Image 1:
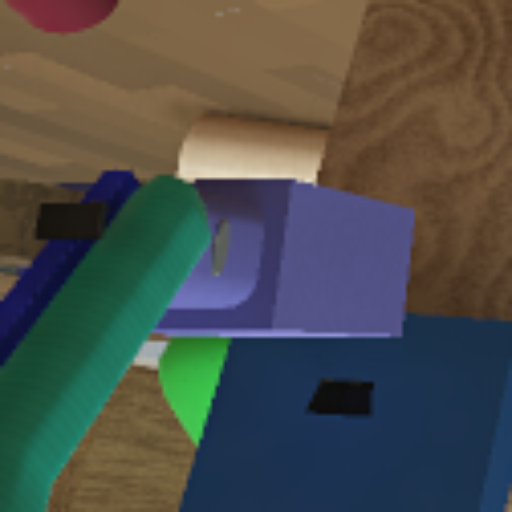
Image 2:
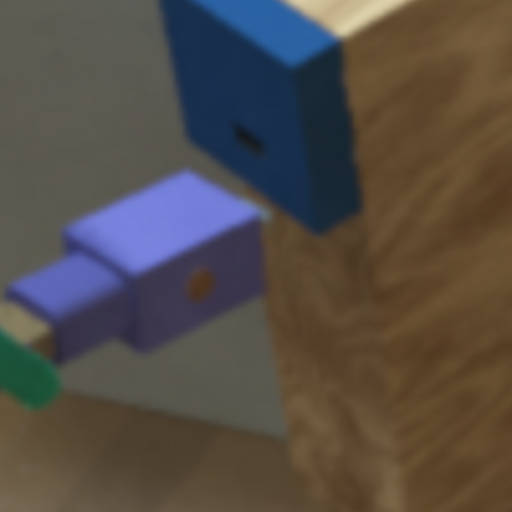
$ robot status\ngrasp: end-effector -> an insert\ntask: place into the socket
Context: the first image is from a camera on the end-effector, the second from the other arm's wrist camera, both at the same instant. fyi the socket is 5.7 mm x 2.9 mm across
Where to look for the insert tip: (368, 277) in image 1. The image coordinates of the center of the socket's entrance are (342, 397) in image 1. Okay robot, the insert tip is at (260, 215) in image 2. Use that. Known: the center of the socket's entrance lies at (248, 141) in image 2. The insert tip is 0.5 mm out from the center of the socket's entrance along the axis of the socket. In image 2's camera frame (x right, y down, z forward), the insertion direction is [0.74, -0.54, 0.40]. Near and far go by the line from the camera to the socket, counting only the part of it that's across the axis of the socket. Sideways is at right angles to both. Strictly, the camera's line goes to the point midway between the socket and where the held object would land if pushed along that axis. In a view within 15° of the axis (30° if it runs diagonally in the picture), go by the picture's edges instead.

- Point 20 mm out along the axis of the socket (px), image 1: (215, 358)
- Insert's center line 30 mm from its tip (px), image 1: (122, 244)
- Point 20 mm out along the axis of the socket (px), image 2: (104, 226)
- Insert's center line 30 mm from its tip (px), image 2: (50, 318)
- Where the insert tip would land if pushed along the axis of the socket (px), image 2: (263, 213)
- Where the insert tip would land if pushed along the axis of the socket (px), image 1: (370, 278)
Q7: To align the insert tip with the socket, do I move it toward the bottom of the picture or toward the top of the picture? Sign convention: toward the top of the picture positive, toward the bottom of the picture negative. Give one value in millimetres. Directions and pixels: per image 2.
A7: +8
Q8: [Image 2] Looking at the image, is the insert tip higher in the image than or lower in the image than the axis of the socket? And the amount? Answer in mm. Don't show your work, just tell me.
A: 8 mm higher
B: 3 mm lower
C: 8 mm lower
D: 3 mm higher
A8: C
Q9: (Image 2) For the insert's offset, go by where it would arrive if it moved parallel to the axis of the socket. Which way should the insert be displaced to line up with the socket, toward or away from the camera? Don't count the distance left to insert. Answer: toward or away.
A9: toward
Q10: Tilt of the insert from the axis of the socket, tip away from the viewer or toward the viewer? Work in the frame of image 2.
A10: Away
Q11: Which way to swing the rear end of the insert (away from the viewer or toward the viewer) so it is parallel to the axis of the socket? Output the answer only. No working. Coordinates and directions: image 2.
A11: Away
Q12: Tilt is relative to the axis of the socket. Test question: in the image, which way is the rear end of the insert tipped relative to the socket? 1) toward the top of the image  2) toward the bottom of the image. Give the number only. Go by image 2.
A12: 1
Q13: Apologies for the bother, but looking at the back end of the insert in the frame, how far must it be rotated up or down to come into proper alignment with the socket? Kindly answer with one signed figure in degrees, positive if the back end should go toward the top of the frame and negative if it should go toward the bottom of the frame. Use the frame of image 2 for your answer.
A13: -4°
